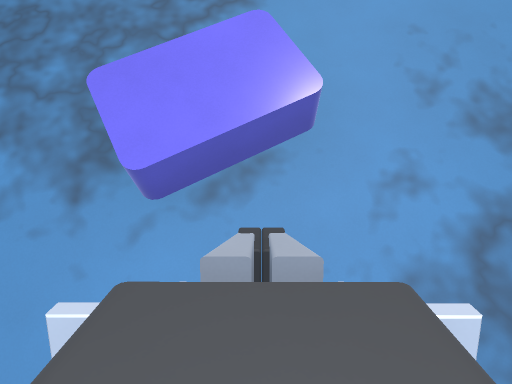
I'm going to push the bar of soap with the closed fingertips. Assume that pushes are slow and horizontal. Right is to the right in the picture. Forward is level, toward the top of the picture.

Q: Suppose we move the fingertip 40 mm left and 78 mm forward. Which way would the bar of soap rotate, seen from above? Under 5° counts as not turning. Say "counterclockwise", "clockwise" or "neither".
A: clockwise

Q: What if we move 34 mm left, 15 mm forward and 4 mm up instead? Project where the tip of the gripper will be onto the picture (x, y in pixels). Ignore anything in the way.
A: [170, 212]

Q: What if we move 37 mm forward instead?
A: [260, 167]

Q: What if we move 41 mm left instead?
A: [148, 255]

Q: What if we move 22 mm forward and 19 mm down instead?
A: [261, 217]
